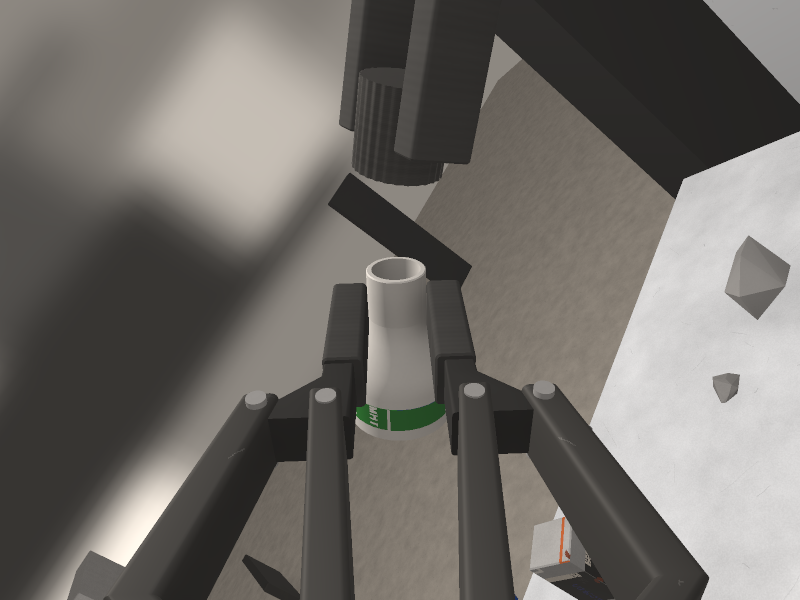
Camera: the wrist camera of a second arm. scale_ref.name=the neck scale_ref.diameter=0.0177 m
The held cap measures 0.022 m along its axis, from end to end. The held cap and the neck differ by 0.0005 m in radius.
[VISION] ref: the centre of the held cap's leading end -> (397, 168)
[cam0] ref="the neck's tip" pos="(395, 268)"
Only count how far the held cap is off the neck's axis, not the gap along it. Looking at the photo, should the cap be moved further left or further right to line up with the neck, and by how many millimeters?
Further left, 1.2 mm
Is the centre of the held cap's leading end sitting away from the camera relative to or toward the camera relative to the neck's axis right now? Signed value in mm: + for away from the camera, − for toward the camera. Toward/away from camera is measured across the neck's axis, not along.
-4.8
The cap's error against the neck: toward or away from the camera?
Toward
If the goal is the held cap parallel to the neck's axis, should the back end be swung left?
Yes
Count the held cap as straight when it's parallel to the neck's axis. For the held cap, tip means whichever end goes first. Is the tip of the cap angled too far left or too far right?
Too far left
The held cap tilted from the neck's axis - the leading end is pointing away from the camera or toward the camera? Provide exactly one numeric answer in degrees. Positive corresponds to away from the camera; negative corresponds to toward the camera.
3
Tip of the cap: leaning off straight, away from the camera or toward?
Away
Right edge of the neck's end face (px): (425, 267)
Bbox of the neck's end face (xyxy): [365, 256, 425, 282]
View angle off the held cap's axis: 71 degrees
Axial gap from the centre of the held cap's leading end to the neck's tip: 31.1 mm
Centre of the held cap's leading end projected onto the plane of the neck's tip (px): (400, 276)
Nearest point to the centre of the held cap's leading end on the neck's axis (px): (392, 163)
